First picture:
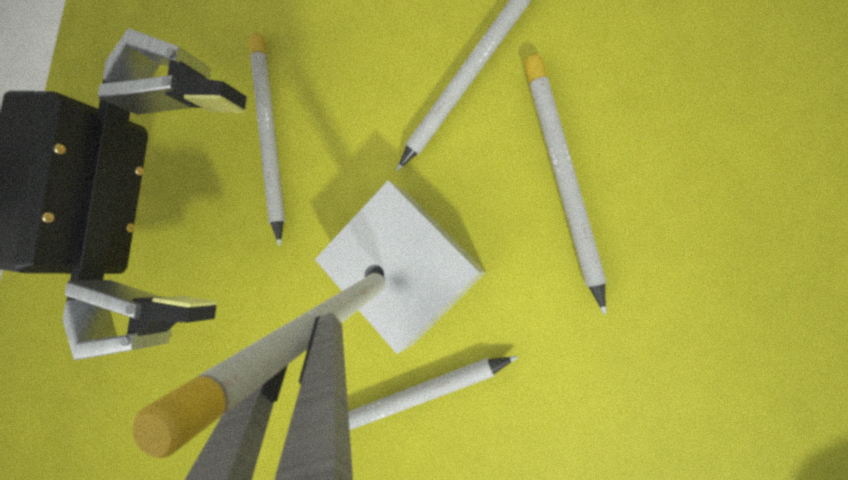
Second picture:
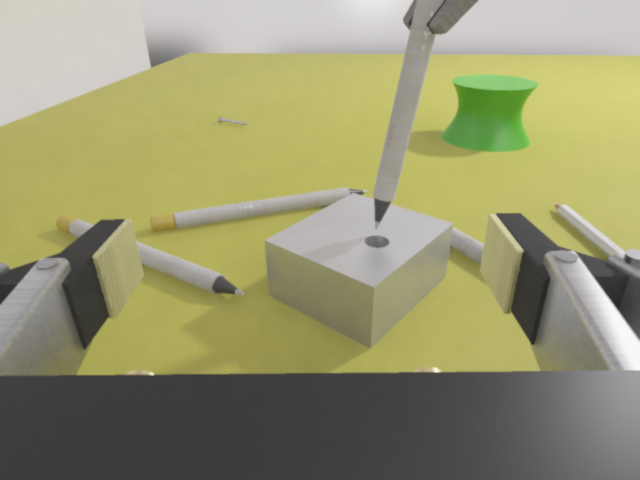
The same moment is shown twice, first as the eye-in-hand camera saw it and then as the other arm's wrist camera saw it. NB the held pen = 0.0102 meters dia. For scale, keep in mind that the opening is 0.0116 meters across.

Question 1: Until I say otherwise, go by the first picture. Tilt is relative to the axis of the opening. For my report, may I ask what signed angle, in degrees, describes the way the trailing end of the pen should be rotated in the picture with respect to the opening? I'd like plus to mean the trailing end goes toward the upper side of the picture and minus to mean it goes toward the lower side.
+11°
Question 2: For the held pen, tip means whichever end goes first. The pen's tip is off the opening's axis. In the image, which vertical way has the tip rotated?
Up
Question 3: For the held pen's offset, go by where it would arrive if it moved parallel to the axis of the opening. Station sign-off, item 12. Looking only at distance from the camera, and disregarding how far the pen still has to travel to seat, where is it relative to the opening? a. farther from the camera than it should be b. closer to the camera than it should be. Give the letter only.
b
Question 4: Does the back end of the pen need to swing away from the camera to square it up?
Yes
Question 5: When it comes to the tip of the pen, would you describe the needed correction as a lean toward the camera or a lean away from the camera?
Toward
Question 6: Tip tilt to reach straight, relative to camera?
3° toward the camera.
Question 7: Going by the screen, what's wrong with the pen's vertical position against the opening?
It's low
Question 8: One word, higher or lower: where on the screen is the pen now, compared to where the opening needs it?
lower
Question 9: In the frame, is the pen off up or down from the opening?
down
